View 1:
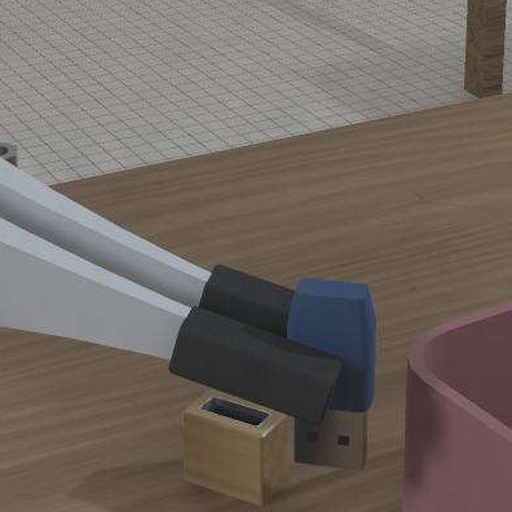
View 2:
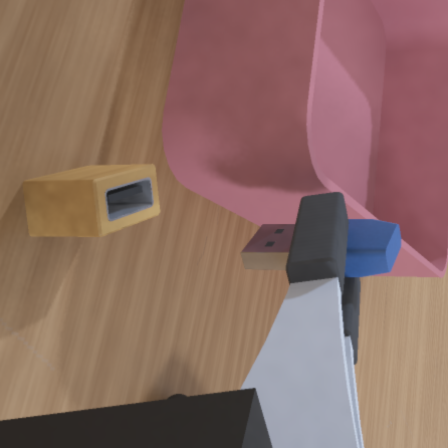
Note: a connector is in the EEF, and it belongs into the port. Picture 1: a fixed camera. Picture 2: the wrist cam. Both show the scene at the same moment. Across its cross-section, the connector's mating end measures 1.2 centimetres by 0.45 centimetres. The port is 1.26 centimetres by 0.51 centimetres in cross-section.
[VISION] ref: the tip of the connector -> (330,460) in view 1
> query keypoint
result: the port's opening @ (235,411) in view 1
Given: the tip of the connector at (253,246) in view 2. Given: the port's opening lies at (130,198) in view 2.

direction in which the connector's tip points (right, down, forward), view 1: [0.01, 0.93, 0.37]
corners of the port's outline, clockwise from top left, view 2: (105,191), (149,178), (152,204), (109,220)

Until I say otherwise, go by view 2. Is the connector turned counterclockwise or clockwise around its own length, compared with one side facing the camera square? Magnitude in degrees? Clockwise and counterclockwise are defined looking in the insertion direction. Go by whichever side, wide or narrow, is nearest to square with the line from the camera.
33 deg counterclockwise
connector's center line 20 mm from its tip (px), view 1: (331,357)
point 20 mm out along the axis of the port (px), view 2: (228,197)

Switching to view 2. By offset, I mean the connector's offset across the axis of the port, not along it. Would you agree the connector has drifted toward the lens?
No
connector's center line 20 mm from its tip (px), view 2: (337,246)
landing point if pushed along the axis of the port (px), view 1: (329,501)
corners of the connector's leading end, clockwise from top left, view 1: (298,449), (367,457), (362,472), (292,463)
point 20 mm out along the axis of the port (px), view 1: (233,317)
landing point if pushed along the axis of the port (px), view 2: (220,245)

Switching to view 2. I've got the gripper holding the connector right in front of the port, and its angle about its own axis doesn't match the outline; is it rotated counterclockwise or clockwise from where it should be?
It's rotated 17° counterclockwise from where it should be.

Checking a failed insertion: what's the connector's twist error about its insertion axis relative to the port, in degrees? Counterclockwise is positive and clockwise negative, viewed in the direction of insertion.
17°

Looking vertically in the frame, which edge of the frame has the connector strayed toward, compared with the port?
The bottom edge

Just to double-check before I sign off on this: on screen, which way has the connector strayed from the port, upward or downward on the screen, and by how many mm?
Downward, 9.5 mm

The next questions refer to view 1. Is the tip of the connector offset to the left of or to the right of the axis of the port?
right

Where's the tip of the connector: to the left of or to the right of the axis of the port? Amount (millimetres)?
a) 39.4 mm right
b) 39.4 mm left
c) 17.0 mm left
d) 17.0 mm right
d

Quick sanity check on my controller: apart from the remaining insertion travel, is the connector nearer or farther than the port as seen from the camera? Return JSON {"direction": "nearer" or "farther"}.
{"direction": "nearer"}
